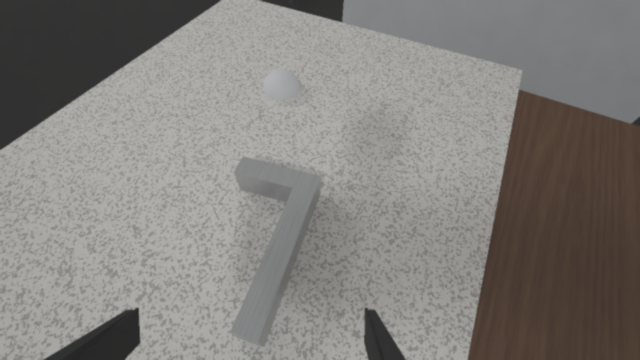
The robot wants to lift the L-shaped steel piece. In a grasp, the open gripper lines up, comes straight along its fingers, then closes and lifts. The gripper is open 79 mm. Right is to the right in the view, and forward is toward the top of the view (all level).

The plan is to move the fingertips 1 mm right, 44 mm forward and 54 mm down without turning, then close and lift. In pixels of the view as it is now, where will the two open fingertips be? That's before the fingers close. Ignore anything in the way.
(212, 258) and (348, 258)

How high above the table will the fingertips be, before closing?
28 mm

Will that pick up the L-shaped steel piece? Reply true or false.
false

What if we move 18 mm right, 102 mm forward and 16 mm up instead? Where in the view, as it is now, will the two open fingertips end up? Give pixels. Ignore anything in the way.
(229, 96) and (386, 97)

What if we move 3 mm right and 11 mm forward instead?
(156, 293) and (368, 293)

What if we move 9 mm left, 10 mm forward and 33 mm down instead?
(162, 313) and (334, 313)

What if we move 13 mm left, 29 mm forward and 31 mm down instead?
(163, 272) and (325, 272)

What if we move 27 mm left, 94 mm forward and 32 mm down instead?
(173, 168) and (301, 169)

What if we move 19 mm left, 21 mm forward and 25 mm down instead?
(141, 284) and (313, 284)

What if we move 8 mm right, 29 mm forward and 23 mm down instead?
(201, 266) and (369, 266)

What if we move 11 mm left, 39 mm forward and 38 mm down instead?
(178, 258) and (328, 258)
